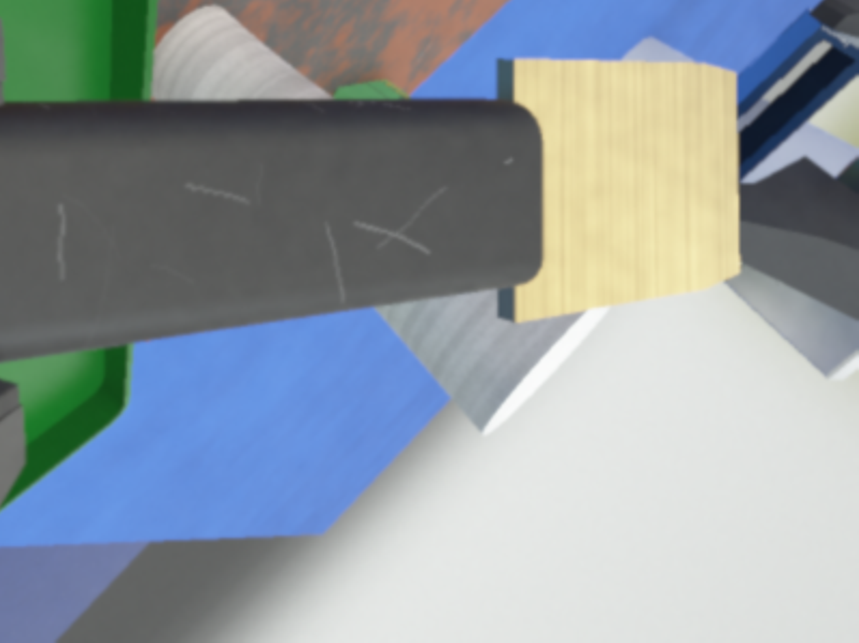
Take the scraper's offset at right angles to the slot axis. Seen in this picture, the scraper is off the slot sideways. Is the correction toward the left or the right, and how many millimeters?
Toward the right, 1.5 mm
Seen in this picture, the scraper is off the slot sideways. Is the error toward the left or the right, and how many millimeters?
Toward the left, 1.5 mm
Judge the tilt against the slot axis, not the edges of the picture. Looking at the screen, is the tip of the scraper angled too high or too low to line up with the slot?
Too low
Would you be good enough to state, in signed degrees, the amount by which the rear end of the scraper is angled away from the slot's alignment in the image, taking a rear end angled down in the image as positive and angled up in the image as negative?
-5°
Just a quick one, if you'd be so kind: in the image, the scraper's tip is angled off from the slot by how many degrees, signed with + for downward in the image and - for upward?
+5°
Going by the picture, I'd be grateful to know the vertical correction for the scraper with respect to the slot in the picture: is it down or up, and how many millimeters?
Up, 2.9 mm
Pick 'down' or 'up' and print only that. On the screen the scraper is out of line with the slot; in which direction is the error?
down
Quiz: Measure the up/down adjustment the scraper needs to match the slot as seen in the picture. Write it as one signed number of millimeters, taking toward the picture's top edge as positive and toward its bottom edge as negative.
+2.9 mm
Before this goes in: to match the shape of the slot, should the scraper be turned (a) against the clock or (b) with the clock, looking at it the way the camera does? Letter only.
b
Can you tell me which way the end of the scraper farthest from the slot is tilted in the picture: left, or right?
Left
